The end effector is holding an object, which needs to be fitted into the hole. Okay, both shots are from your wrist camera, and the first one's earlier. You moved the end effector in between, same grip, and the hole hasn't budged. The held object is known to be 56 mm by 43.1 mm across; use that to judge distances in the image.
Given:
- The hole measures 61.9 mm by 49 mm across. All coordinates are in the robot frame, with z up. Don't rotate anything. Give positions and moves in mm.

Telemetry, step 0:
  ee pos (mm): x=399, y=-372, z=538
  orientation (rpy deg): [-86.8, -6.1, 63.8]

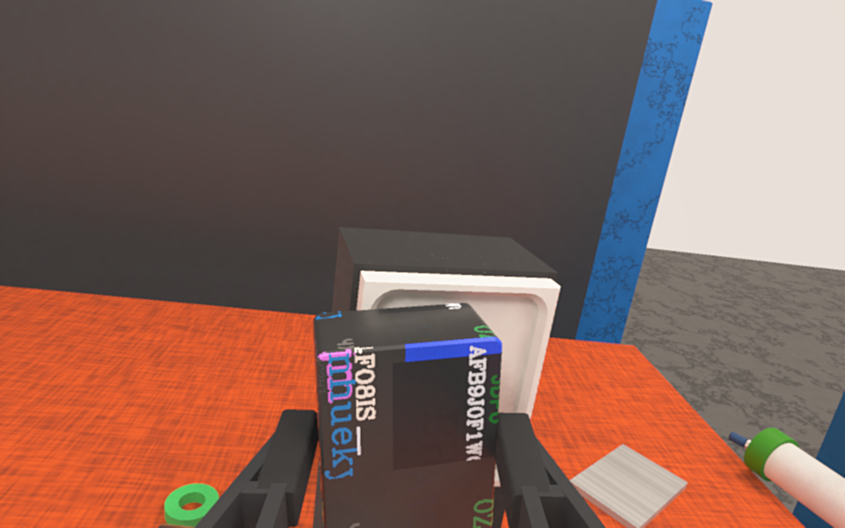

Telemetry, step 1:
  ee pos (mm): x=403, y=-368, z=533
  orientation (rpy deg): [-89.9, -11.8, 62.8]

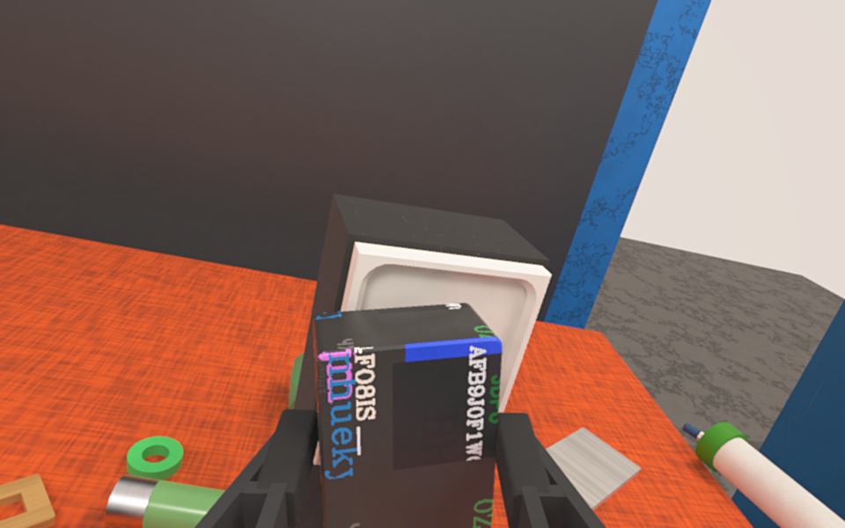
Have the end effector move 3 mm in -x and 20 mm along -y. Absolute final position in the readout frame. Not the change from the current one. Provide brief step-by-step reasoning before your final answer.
Now at x=403, y=-368, z=533
Move by x=-3, y=-20, z=0
x: 403 - 3 = 400
y: -368 - 20 = -388
z: 533 + 0 = 533
Answer: x=400, y=-388, z=533
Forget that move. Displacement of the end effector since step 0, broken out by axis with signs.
x=4, y=4, z=-5
